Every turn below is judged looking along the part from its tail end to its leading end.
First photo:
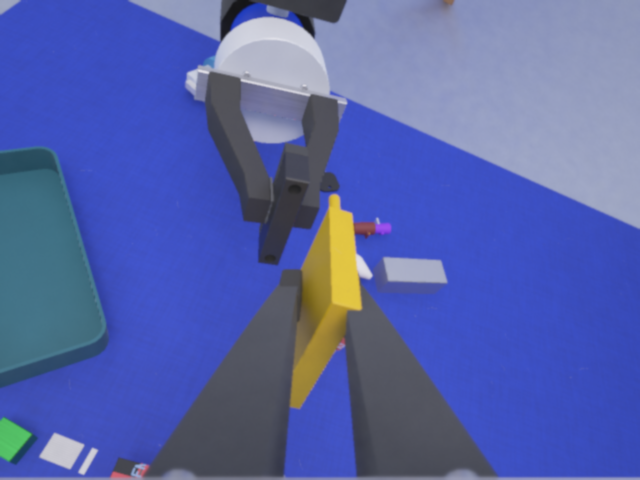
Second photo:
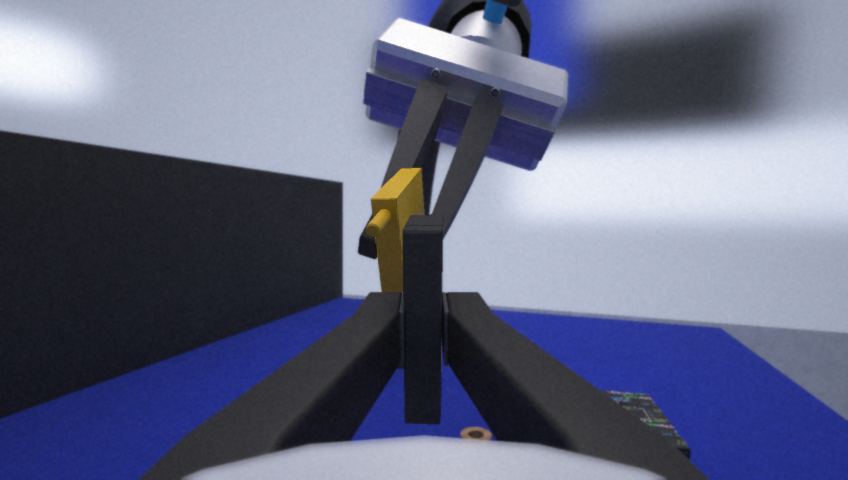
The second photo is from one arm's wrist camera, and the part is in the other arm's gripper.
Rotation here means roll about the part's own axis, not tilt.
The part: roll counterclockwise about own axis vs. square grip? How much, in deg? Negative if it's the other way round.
-20
